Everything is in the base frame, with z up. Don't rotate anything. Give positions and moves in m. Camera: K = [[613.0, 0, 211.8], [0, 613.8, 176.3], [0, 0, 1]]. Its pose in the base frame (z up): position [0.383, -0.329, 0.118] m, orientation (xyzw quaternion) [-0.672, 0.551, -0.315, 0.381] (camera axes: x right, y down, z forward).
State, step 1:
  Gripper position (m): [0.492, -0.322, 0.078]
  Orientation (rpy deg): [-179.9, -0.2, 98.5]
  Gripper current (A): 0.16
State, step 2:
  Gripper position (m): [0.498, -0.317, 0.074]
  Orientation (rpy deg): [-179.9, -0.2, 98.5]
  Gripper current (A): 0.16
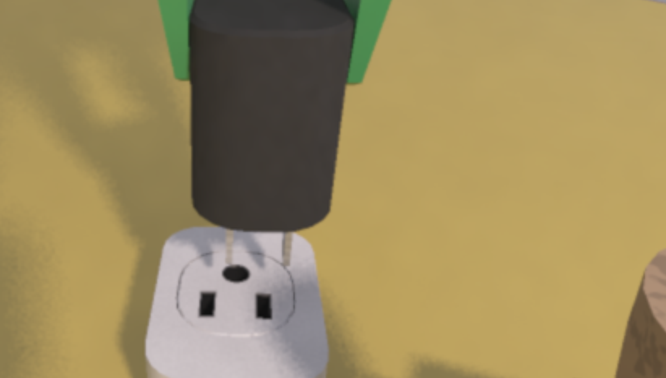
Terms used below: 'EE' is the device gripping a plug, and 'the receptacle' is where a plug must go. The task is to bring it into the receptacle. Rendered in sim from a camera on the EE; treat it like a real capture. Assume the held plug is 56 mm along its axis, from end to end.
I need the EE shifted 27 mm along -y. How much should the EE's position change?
[0.000, -0.027, 0.000]
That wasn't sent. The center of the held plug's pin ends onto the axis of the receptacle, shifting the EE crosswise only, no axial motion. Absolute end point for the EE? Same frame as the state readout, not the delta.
[0.492, -0.313, 0.074]
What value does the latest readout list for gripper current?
0.16 A
